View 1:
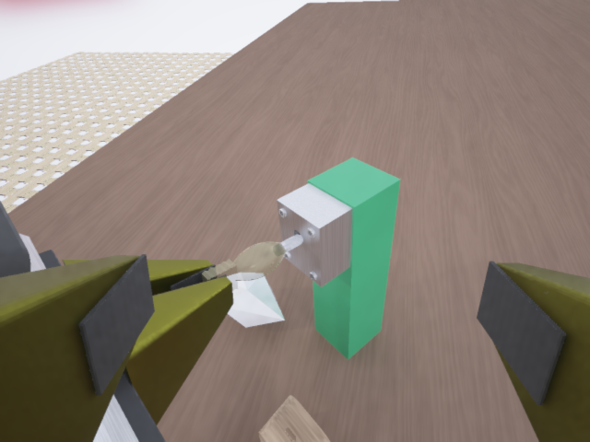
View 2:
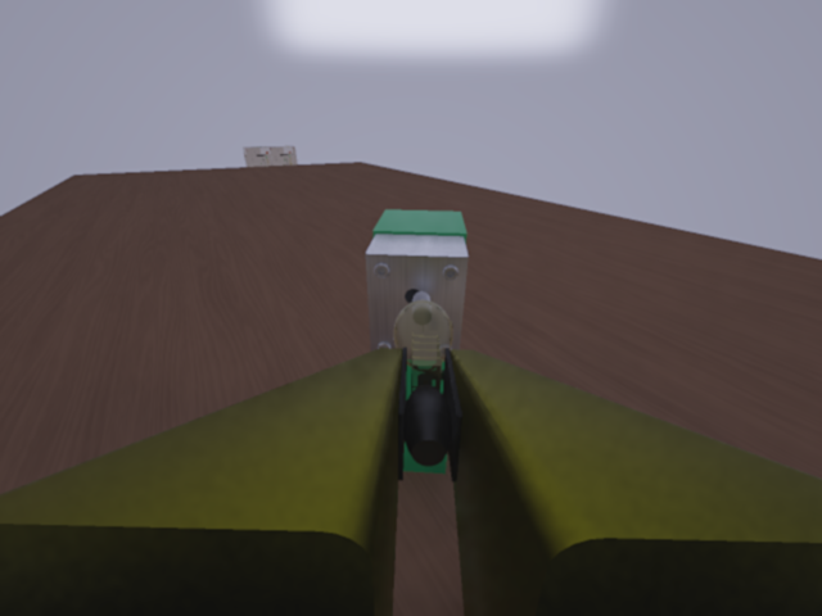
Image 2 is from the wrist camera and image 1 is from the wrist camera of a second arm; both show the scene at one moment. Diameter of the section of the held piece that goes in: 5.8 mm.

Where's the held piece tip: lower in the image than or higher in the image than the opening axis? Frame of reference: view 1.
lower

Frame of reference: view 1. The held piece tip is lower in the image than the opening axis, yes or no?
yes

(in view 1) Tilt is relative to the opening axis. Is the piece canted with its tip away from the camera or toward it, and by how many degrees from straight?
Tip away from the camera, 7°

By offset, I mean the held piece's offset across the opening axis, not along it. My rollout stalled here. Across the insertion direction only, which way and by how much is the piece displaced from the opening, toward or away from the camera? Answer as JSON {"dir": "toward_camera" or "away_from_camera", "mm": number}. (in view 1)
{"dir": "toward_camera", "mm": 1.8}

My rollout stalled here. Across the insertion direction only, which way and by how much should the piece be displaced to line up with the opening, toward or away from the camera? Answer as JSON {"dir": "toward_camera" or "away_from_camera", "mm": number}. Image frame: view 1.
{"dir": "away_from_camera", "mm": 1.8}
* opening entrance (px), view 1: (297, 235)
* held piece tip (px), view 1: (300, 238)
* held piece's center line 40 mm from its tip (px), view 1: (239, 271)
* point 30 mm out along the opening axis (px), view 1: (252, 262)
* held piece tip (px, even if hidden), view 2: (421, 298)
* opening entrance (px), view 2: (413, 296)
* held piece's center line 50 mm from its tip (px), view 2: (424, 375)
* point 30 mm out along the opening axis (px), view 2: (407, 344)
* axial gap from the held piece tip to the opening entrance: 0.04 cm
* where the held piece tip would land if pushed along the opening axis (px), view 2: (421, 297)
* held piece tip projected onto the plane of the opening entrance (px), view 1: (301, 238)
